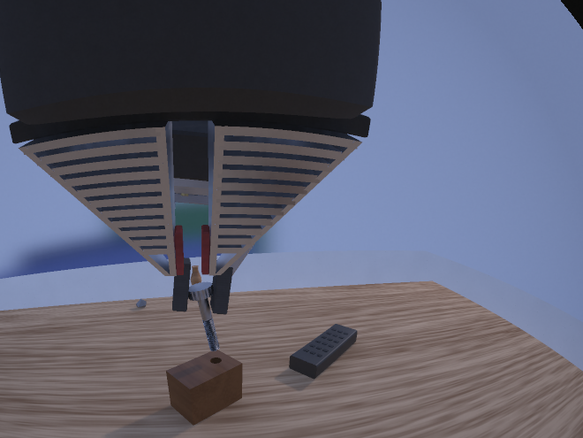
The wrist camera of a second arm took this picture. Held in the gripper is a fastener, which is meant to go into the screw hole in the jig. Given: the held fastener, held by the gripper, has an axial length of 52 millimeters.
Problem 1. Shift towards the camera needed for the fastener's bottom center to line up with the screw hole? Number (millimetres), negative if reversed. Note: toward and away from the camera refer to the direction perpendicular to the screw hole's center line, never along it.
1.7
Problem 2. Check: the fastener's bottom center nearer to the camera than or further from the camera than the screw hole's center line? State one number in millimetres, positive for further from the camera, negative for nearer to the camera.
1.7
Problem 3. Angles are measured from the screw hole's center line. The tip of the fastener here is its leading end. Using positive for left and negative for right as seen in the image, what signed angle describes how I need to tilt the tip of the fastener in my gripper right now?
10°
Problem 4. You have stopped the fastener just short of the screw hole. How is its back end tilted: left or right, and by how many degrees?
Left, 10°
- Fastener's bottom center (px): [214, 348]
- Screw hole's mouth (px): [215, 360]
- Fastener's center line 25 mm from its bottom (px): [207, 320]
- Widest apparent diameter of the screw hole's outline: 12 px
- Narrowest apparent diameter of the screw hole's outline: 6 px
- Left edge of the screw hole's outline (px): [210, 360]
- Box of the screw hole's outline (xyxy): [210, 357, 221, 363]
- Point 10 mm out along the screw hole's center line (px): [215, 349]
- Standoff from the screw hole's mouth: 9.6 mm
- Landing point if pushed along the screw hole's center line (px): [215, 359]
